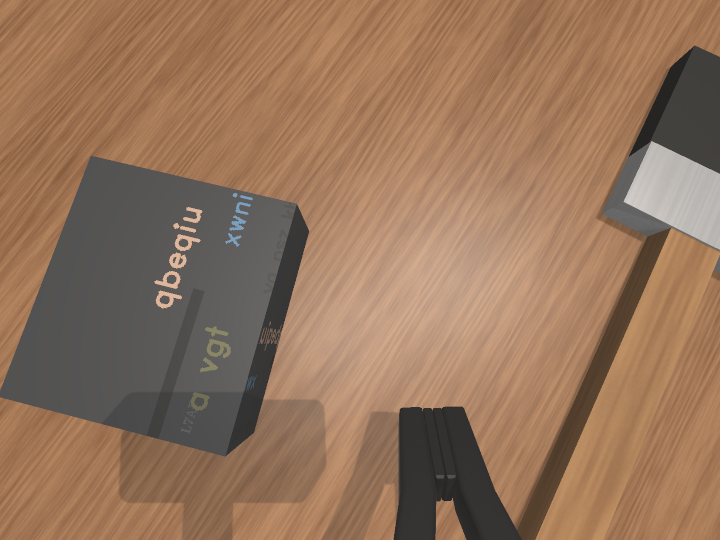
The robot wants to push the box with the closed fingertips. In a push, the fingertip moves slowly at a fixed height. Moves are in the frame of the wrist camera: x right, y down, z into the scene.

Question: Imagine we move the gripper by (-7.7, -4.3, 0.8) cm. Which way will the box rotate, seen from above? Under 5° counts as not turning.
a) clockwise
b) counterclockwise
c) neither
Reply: b

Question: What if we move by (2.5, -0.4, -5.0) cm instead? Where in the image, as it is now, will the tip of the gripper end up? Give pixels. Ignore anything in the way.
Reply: (634, 506)

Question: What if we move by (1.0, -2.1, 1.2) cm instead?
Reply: (455, 337)

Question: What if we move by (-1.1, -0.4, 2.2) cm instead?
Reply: (387, 383)

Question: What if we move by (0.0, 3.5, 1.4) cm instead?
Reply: (422, 513)

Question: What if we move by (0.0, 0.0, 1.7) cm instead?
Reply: (421, 399)

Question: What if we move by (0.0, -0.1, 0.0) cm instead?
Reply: (430, 417)
